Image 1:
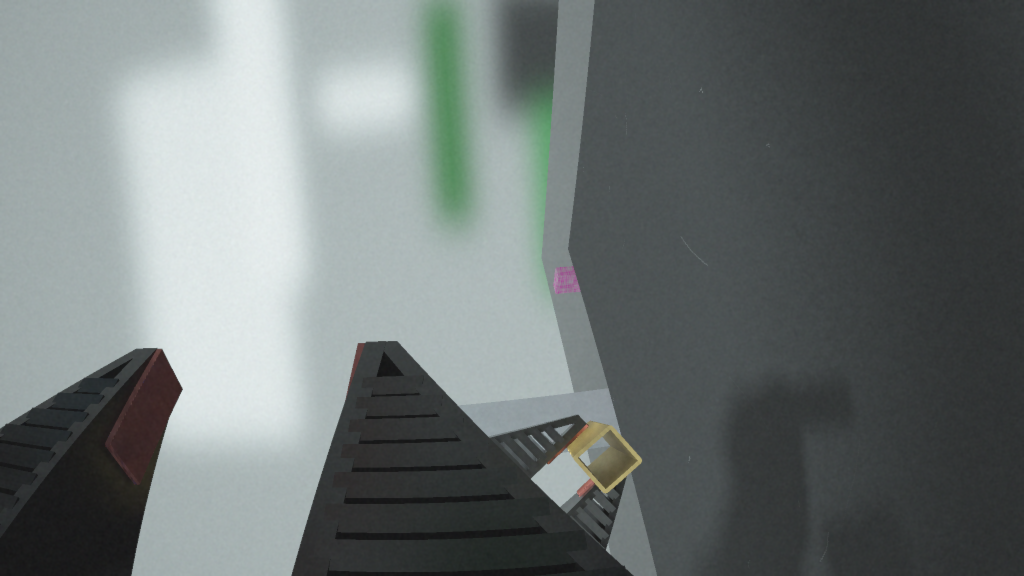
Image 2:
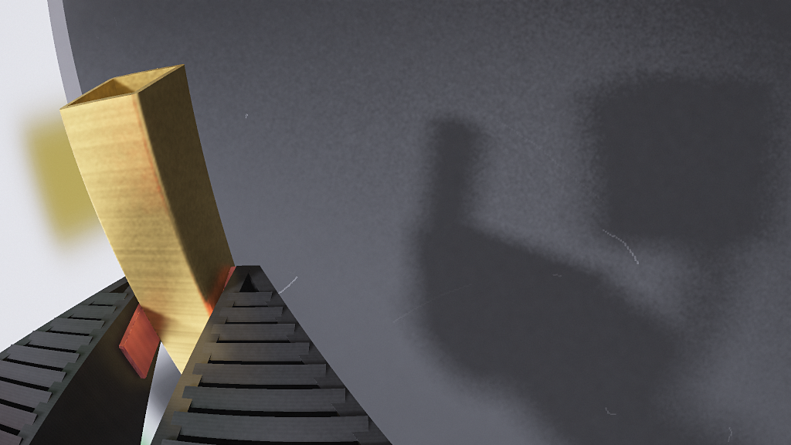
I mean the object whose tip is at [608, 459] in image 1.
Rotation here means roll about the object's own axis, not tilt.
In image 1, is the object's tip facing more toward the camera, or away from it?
Toward

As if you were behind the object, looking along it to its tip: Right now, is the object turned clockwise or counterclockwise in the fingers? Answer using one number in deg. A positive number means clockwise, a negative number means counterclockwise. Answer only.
-3.1
